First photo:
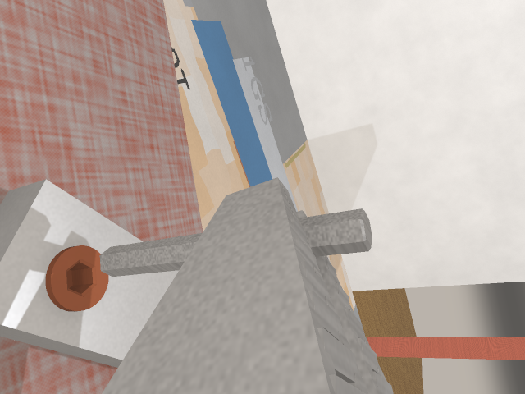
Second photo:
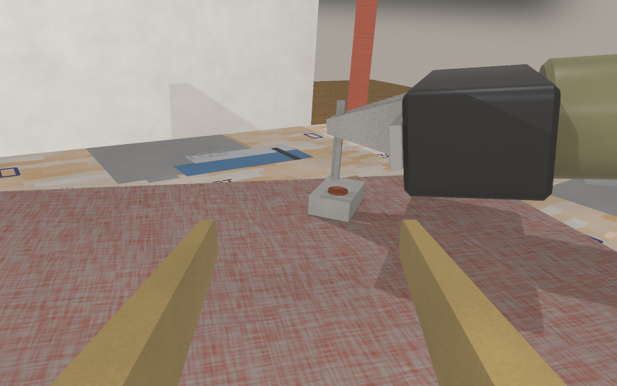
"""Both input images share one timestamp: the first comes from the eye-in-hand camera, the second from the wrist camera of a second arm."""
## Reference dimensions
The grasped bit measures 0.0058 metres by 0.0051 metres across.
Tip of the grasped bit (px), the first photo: [110, 261]
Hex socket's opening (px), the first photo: [82, 277]
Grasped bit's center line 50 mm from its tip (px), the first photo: [365, 229]
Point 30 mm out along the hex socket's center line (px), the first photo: [203, 264]
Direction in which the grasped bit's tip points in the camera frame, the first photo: [-0.88, 0.17, 0.44]
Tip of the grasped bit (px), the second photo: [334, 179]
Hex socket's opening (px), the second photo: [337, 189]
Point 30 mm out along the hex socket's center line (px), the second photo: [342, 144]
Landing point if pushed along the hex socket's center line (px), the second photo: [333, 188]
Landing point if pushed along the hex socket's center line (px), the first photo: [87, 264]

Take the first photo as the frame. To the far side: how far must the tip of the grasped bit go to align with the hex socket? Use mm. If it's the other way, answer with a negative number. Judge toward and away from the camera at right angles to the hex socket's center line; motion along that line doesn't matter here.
-1.4

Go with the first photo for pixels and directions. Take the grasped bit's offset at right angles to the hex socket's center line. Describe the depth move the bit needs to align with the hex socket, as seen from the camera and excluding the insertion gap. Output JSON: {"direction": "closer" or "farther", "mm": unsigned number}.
{"direction": "closer", "mm": 1.4}

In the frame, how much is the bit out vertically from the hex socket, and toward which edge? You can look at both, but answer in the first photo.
2.4 mm, toward the top edge

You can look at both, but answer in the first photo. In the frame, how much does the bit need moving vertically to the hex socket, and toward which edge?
2.4 mm, toward the bottom edge

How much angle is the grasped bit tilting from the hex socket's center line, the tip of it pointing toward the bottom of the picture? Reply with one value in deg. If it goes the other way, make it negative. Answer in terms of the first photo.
0
